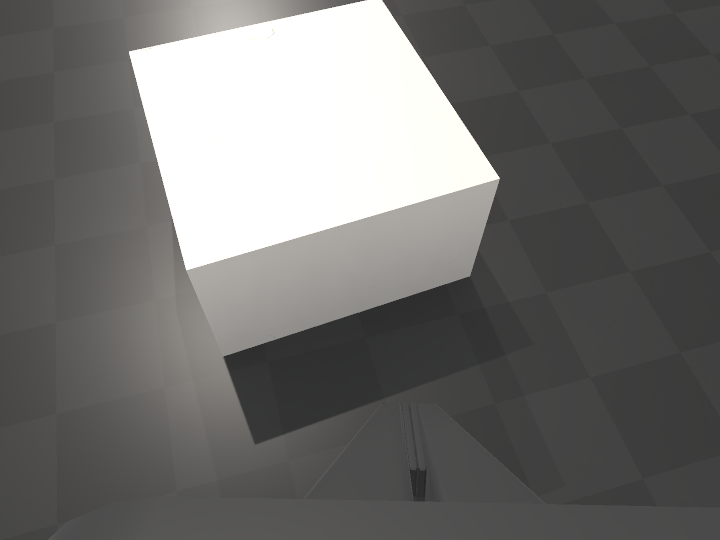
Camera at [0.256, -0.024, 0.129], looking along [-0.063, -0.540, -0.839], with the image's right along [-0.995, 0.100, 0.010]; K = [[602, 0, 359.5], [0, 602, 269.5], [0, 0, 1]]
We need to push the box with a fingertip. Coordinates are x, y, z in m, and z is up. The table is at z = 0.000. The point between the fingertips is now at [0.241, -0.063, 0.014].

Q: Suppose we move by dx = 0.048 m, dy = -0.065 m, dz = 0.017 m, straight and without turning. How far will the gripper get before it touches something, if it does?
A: About 0.032 m

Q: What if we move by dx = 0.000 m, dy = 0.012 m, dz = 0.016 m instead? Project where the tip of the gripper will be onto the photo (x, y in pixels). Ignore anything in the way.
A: [426, 450]

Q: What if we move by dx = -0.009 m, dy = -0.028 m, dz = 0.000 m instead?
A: [430, 290]
